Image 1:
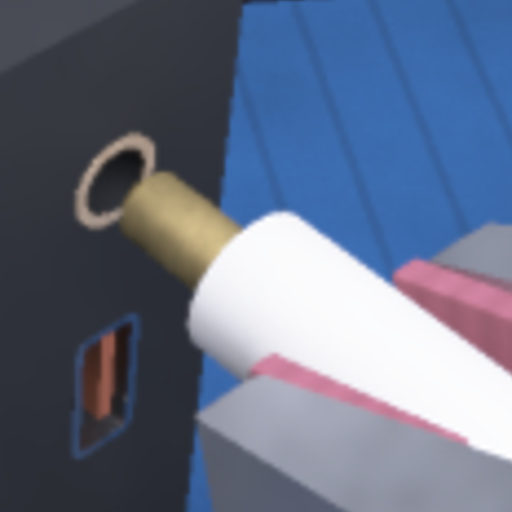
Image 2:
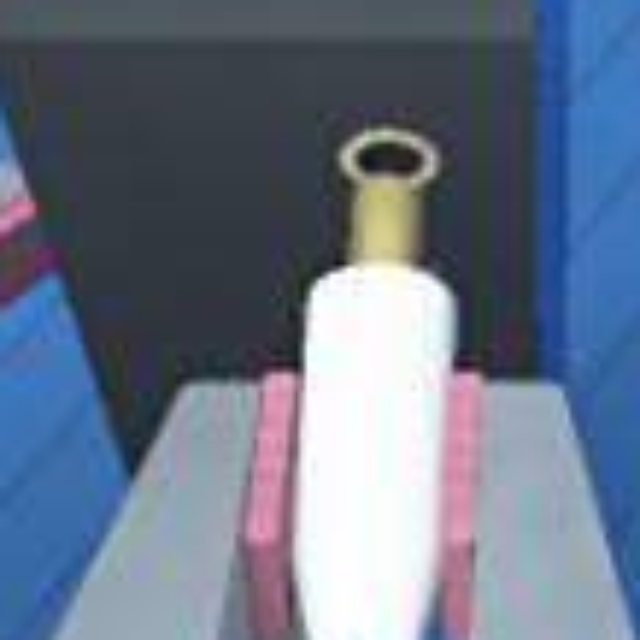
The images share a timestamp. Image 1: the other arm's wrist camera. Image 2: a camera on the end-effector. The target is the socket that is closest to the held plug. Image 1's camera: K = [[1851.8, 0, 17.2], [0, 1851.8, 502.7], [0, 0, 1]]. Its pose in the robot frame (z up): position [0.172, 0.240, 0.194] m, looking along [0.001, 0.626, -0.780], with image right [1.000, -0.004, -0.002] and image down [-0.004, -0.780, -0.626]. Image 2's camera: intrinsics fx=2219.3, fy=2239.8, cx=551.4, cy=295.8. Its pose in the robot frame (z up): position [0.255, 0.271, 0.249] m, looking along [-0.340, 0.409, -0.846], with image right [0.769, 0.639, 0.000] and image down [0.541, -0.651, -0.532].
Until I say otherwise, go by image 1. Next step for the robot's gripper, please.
It's lined up and straight, so guide it straight in.
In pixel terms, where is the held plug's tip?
[141, 199]
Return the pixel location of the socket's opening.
[115, 181]
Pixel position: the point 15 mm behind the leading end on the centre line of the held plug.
[288, 314]
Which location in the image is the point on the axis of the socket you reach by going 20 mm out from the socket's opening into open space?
[313, 333]
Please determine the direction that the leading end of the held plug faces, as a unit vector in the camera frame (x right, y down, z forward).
[-0.64, -0.60, 0.48]
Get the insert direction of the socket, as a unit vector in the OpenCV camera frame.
[-0.64, -0.60, 0.48]
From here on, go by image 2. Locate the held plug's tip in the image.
[389, 187]
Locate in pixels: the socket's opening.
[389, 160]
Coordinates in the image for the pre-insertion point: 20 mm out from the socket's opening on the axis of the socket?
[379, 379]
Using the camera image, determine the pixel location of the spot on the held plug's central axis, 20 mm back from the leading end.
[376, 410]
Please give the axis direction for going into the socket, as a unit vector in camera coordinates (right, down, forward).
[0.00, -0.85, 0.53]
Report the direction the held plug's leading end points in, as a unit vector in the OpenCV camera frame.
[0.01, -0.85, 0.53]
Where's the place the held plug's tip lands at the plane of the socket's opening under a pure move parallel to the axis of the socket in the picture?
[390, 159]
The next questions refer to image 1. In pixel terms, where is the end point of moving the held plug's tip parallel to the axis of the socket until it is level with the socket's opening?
[116, 180]
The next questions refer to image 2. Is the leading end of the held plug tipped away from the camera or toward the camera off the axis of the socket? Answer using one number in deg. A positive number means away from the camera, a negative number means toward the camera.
0
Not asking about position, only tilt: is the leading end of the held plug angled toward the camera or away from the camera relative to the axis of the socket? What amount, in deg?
0°
